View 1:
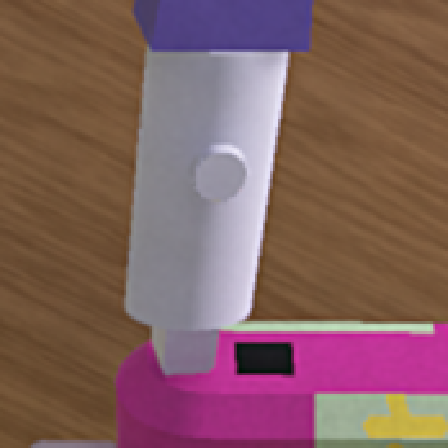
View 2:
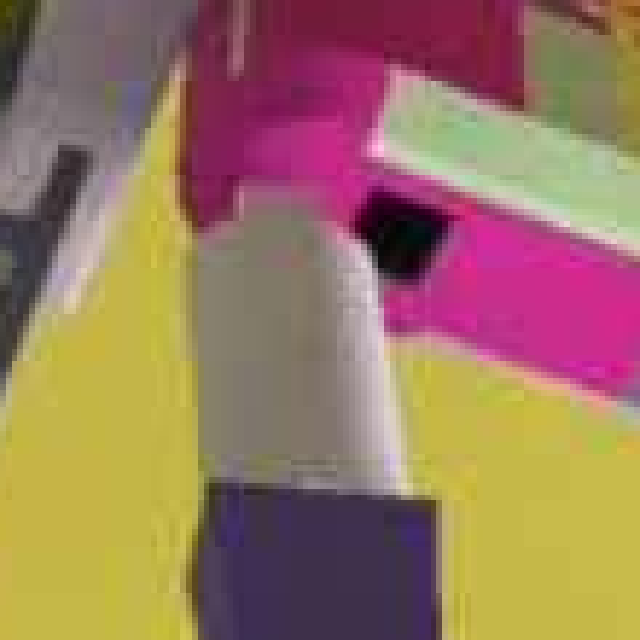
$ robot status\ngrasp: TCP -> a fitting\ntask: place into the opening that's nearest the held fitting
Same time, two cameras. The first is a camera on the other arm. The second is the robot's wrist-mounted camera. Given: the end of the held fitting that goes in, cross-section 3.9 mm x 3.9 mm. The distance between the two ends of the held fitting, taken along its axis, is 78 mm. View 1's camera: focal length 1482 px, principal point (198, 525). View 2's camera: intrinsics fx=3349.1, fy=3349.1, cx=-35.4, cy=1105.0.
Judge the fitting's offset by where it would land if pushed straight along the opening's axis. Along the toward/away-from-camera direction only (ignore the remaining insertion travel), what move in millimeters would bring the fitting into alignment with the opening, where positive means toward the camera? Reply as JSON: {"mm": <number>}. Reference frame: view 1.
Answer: {"mm": -1.1}

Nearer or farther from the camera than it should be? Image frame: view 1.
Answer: nearer

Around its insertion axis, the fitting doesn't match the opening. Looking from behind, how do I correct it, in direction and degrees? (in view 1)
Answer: Clockwise by 13°

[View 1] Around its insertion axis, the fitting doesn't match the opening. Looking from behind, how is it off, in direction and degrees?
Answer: Counter-clockwise by 13°

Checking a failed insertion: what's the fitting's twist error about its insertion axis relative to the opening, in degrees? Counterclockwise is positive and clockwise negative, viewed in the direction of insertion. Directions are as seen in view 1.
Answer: 13°

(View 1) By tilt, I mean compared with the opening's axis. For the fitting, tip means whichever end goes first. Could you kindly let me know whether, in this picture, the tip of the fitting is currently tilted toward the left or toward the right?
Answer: The tip is tilted toward the left.

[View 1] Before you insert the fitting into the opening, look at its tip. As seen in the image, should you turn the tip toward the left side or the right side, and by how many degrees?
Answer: The right side, 5 degrees

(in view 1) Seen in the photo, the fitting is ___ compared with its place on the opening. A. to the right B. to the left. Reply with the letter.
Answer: B
